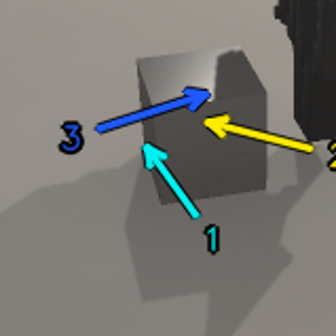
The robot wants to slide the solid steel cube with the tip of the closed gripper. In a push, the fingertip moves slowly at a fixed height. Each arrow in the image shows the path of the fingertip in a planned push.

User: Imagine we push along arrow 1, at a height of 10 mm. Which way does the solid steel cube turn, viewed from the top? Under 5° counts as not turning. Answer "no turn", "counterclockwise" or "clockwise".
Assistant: clockwise
